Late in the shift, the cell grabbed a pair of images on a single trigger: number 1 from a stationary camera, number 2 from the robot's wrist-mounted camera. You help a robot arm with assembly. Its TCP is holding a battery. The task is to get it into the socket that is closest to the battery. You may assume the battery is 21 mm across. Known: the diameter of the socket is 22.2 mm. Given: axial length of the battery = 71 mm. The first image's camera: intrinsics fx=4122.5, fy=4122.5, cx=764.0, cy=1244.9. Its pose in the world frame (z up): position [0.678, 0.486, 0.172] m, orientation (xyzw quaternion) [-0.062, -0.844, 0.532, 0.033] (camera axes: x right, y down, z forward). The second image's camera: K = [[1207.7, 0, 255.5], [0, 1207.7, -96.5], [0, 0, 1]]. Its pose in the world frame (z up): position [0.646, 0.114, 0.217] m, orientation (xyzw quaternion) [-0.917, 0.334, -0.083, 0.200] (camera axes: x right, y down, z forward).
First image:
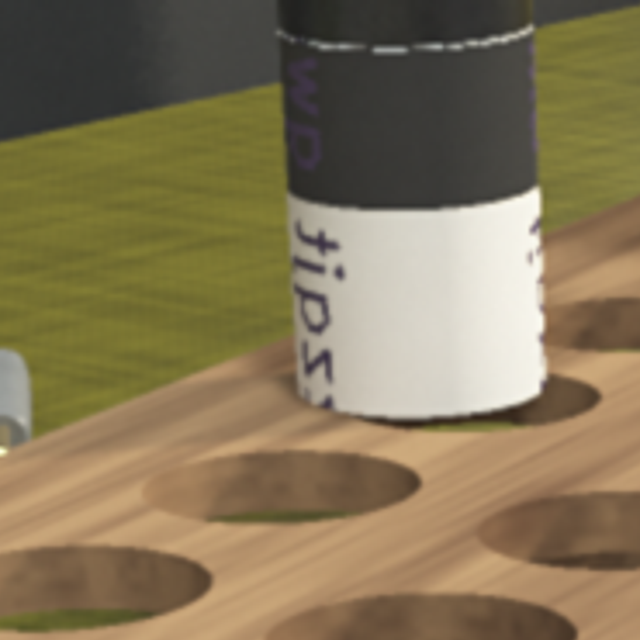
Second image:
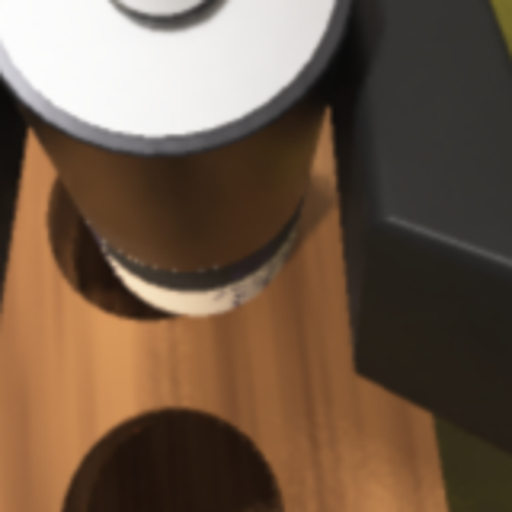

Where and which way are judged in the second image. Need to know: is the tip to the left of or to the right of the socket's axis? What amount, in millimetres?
Right, 5 mm

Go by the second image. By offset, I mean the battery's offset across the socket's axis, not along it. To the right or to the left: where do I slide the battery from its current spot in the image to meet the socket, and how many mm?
To the left, 5 mm

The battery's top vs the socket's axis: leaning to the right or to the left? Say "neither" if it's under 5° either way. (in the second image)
neither

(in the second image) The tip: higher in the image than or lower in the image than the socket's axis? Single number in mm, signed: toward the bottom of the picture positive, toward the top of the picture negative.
0
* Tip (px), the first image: (422, 390)
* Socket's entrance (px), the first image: (471, 399)
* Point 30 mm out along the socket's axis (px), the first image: (456, 36)
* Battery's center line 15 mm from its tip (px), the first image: (414, 213)
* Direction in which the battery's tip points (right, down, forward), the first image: [0.01, 0.90, 0.43]
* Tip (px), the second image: (199, 212)
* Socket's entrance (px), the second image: (150, 212)
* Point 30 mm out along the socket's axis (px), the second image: (128, 144)
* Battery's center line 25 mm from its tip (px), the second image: (191, 157)
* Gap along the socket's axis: 0 mm
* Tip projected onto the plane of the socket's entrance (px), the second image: (199, 212)
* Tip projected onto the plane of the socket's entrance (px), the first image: (422, 392)
